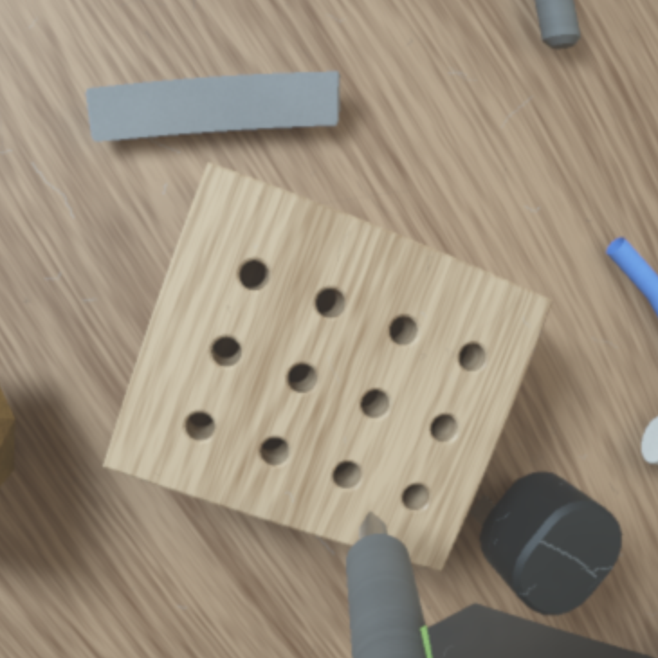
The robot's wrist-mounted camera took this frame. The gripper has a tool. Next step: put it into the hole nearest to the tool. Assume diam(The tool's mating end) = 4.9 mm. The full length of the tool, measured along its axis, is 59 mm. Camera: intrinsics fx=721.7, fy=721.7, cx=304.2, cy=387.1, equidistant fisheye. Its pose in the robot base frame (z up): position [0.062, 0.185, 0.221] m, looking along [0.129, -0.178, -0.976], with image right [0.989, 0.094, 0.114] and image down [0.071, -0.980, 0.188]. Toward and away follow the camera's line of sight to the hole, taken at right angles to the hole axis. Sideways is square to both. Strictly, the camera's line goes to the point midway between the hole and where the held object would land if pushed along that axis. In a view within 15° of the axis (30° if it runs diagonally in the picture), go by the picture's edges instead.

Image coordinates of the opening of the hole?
(347, 475)

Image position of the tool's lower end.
(370, 512)

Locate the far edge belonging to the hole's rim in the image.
(354, 487)

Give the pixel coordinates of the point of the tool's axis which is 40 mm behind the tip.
(388, 635)

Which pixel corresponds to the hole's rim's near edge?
(340, 463)

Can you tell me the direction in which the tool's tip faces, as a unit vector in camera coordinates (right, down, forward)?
[0.02, -0.26, 0.97]

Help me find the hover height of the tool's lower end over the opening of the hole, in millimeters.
13 mm

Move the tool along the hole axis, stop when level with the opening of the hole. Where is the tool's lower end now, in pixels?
(357, 490)

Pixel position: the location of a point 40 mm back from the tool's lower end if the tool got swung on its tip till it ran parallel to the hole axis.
(429, 615)

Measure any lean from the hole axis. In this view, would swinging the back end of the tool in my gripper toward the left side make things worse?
Yes

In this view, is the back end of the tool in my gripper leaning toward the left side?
Yes

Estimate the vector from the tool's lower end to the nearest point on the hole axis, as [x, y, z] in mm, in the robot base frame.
[-2.5, 3.0, 0.0]

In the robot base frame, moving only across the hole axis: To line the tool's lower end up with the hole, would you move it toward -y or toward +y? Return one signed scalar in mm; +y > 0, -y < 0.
3

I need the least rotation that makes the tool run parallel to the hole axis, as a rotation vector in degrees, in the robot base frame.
[-5, 7, 0]

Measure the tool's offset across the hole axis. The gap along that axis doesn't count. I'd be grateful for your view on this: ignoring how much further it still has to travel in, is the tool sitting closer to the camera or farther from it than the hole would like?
farther

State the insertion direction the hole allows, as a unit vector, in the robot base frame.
[0.00, 0.00, -1.00]
